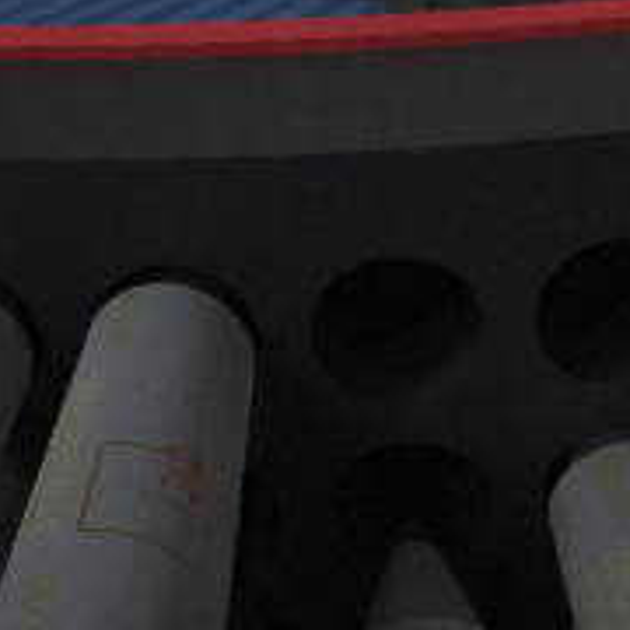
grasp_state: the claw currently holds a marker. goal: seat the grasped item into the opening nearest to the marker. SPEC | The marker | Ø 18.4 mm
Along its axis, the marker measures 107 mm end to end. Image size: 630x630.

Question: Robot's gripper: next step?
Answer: It's lined up and straight, so push it straight in.
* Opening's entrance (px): x=411, y=506
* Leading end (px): x=413, y=523
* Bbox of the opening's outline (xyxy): [328, 442, 493, 567]
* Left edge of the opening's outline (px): x=329, y=511
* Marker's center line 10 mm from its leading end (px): x=417, y=574
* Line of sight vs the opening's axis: 36°
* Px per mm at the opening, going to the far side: 6.5
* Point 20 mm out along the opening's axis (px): x=420, y=610

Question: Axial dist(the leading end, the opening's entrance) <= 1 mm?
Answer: No
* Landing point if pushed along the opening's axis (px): x=411, y=506
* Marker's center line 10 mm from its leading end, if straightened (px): x=417, y=574
